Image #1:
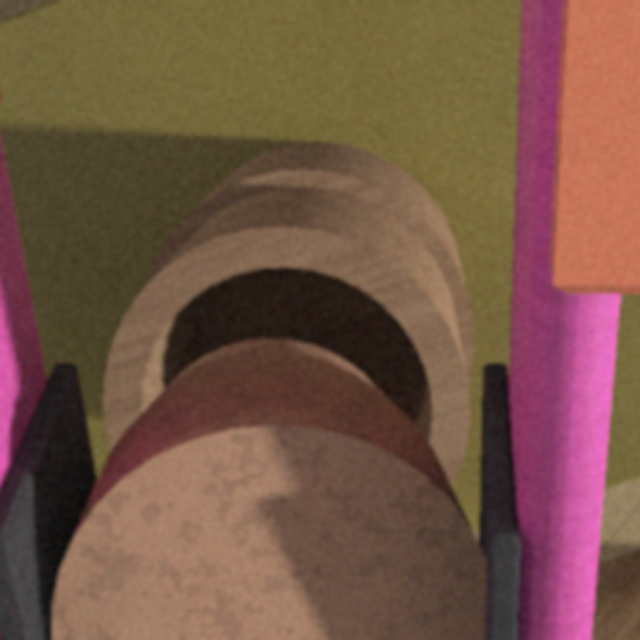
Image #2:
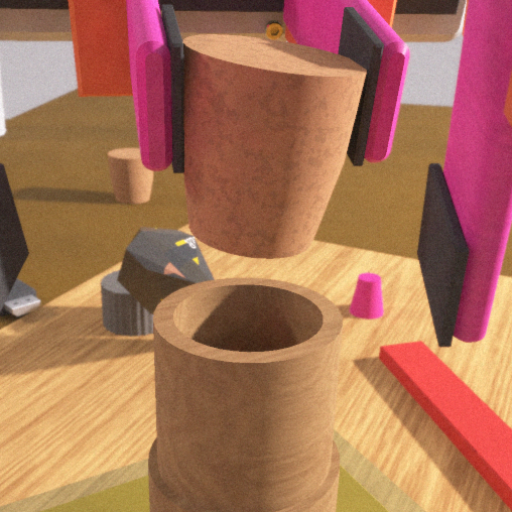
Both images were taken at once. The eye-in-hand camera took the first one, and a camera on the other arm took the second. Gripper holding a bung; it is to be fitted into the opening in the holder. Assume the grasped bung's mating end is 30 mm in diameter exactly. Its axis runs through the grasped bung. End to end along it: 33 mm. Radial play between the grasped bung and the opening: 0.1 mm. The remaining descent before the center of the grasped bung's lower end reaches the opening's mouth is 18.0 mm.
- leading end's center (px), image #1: (273, 463)
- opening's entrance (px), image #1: (287, 413)
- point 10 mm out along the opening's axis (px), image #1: (280, 440)
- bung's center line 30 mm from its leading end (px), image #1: (277, 612)
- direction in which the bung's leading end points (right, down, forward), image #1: [-0.11, -0.44, 0.89]
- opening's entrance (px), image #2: (248, 315)
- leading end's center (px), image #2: (251, 231)
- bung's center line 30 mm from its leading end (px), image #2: (273, 73)
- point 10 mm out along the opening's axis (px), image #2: (250, 269)
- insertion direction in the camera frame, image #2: [-0.05, 0.92, 0.39]
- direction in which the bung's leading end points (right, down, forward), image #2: [-0.16, 0.89, 0.43]
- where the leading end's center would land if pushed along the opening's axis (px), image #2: (248, 315)
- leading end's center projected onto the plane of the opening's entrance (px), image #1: (287, 413)
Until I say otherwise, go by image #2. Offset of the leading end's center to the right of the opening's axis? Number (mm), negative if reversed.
0.0
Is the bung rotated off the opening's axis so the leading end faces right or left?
left
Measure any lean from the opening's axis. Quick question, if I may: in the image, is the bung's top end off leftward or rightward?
It is off 6° rightward.
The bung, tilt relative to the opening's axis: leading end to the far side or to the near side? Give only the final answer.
far side
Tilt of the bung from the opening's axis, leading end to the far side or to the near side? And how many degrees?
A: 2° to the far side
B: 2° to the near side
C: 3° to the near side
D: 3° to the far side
D
